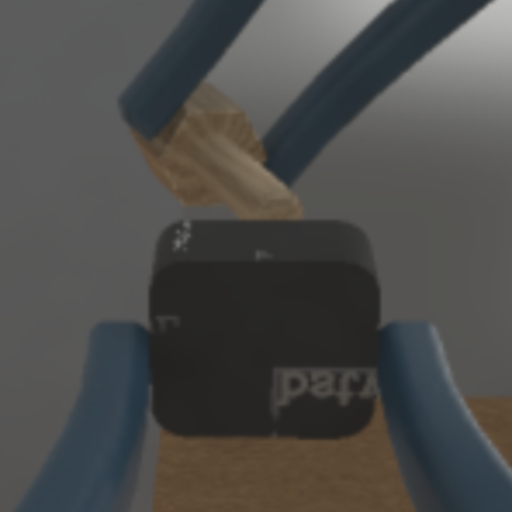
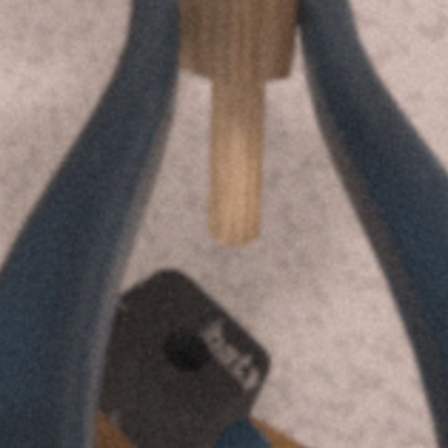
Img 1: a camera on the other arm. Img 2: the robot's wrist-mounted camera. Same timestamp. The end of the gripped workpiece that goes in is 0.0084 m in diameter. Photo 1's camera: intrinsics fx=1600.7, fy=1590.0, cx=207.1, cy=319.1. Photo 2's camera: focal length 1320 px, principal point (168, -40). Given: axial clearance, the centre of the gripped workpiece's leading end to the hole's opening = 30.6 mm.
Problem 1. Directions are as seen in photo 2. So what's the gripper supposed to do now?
Swing the gripped workpiece's tail end 16.3° right and 9.6° closer to the camera, pivoting on its tip. Move the gripped workpiece 0.5 mm left. Then push it straight in.
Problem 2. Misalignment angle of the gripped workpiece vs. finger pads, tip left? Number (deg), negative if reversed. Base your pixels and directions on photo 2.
0.0
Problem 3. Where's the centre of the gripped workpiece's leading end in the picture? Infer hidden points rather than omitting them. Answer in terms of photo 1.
(279, 217)
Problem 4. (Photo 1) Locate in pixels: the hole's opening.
(280, 293)
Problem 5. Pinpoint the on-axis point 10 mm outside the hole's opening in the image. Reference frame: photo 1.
(278, 265)
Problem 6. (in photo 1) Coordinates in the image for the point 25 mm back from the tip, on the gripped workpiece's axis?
(227, 170)
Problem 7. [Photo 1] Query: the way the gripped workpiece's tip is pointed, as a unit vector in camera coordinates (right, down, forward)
[0.30, 0.37, -0.88]
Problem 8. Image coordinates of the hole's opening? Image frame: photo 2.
(186, 350)
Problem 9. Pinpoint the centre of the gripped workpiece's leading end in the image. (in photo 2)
(234, 236)
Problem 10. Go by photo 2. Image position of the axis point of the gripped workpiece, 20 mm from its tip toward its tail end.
(237, 128)
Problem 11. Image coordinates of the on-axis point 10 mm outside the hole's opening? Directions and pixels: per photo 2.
(200, 314)
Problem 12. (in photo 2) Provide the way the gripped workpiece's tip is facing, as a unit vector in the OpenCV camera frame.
[0.00, 0.92, 0.39]
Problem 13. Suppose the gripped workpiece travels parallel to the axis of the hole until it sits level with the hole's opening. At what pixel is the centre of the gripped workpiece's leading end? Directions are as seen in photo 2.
(189, 350)
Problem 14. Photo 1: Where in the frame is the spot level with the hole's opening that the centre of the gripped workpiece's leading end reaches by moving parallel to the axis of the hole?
(283, 296)
